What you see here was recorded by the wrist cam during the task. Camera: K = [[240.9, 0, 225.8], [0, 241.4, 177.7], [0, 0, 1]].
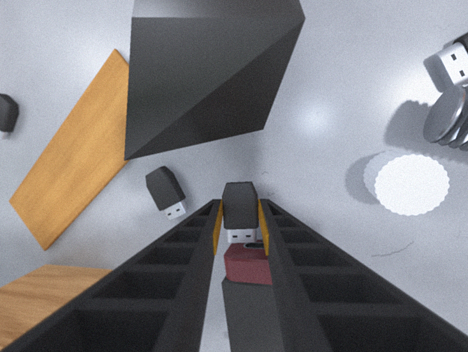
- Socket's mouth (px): (260, 245)
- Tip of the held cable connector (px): (241, 241)
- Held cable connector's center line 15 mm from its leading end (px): (240, 212)
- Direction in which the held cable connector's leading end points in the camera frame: [0.05, 0.99, 0.12]
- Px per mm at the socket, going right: 2.0
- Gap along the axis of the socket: 3 mm
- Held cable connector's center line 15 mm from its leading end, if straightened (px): (238, 212)
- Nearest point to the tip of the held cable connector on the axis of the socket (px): (259, 240)
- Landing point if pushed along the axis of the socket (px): (242, 245)
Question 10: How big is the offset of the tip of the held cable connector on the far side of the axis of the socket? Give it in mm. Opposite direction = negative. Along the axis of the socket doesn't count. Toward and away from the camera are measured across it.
1
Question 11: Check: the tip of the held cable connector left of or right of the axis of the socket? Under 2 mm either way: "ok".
Left
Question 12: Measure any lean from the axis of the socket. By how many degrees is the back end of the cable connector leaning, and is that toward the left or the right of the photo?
4°, toward the right.
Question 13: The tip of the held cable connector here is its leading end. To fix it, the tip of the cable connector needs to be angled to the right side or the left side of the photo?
It needs to be angled to the right side.
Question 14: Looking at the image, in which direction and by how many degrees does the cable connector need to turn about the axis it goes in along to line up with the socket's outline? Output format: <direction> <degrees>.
clockwise 16
